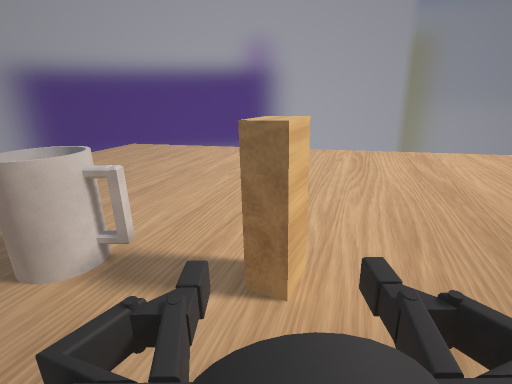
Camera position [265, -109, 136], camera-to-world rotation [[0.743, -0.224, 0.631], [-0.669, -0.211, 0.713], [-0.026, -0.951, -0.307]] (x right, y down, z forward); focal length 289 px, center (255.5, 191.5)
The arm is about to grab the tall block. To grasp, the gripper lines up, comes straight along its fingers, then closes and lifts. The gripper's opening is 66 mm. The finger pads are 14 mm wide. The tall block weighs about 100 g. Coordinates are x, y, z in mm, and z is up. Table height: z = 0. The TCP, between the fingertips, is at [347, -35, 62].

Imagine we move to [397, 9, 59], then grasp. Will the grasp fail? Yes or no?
Yes
